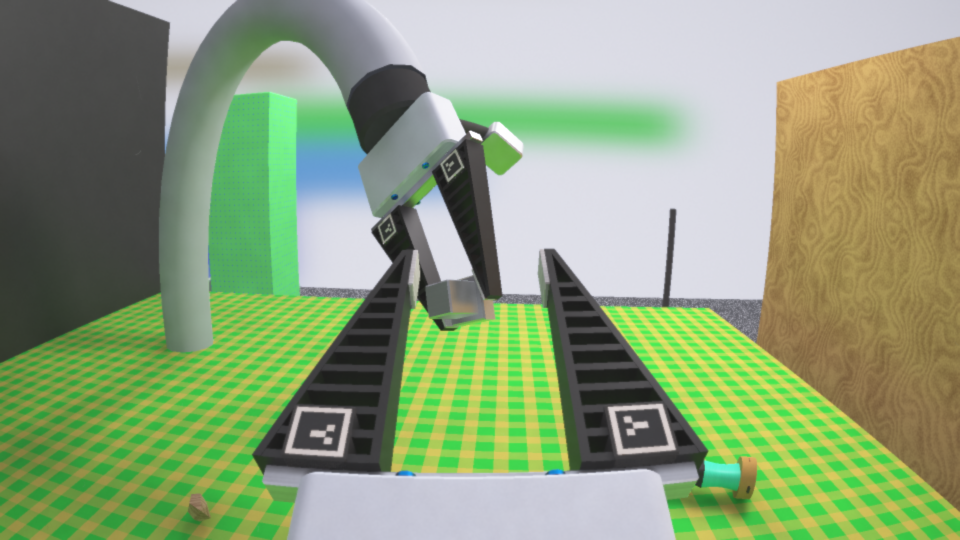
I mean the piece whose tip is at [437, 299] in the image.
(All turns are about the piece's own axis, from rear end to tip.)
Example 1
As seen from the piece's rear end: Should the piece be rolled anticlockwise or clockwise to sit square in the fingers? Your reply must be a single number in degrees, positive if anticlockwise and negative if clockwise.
-19

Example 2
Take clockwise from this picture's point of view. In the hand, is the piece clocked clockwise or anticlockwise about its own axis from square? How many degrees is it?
19° clockwise
